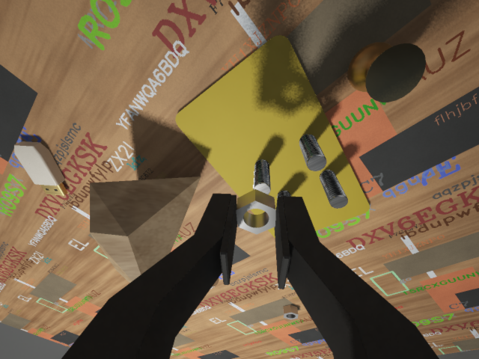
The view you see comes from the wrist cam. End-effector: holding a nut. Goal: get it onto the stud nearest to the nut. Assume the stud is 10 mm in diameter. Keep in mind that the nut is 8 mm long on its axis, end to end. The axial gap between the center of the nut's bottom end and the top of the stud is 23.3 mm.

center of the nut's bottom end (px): [256, 205]
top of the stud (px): [261, 190]
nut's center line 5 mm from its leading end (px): [256, 212]
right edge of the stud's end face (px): [270, 190]
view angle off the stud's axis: 37 degrees
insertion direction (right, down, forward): [0.09, -0.56, 0.82]
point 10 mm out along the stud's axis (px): [261, 201]
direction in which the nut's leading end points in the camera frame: [0.06, -0.53, 0.85]
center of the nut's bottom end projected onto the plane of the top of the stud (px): [257, 176]
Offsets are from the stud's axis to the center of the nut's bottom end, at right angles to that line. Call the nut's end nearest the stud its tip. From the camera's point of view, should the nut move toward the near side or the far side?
Toward the far side.
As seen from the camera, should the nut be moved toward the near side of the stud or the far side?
far
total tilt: 3 degrees
